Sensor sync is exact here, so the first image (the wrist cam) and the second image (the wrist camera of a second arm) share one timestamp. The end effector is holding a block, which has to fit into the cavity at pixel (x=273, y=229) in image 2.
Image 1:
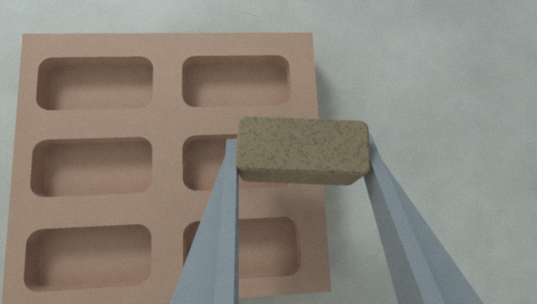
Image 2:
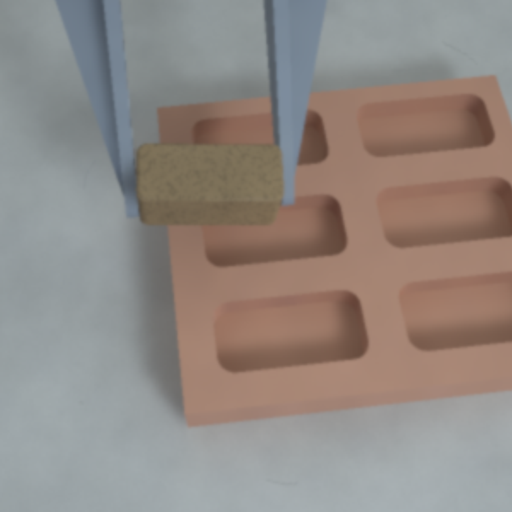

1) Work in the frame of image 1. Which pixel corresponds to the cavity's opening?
(239, 161)
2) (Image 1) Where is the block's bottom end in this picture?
(297, 160)
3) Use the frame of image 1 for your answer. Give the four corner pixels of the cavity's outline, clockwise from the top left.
(182, 135), (293, 132), (296, 186), (182, 191)
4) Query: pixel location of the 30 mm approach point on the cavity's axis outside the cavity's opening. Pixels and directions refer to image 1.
(239, 151)
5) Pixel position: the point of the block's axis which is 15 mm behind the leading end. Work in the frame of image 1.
(301, 150)
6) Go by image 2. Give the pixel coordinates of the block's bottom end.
(207, 199)
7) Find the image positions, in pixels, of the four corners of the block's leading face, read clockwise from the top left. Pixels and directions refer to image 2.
(142, 175), (271, 175), (273, 223), (142, 223)
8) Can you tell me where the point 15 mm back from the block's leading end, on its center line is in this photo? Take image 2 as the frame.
(209, 182)
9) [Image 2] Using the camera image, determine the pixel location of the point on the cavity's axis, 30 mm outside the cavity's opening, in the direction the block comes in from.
(278, 191)
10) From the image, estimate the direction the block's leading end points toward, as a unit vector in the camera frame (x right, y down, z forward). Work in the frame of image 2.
[-0.06, 0.31, 0.95]
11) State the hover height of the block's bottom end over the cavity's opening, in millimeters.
23.1
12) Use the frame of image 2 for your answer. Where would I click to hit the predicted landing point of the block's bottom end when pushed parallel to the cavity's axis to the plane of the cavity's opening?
(209, 228)
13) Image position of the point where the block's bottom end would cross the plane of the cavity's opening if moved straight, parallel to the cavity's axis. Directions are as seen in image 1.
(290, 166)
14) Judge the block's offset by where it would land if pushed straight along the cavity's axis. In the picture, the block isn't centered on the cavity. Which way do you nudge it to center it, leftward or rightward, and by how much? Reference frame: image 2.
Rightward, 26.2 mm
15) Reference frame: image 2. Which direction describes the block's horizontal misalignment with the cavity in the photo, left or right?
Left
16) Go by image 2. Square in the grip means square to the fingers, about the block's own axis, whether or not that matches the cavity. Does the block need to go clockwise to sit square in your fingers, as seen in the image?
No
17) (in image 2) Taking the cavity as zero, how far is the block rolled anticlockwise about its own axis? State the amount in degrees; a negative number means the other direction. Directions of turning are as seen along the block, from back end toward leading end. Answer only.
-5
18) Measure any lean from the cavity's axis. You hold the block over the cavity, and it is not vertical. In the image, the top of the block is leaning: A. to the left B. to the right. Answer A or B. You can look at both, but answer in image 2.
B
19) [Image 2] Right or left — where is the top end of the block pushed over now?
It is pushed over to the right.
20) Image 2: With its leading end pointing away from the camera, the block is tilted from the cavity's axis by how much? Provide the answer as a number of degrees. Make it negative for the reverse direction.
6
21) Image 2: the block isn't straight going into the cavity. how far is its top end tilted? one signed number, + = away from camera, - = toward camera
-6°
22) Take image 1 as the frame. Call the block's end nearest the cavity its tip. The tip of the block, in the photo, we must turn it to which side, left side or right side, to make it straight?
left
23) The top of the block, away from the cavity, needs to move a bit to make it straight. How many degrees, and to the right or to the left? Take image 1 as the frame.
3° to the right
